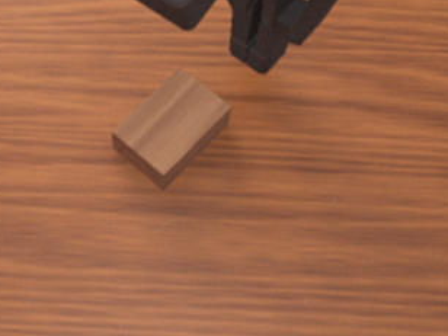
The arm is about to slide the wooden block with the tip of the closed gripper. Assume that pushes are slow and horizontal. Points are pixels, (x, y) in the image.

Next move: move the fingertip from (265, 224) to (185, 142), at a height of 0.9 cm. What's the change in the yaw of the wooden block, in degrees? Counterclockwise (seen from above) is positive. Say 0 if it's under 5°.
0
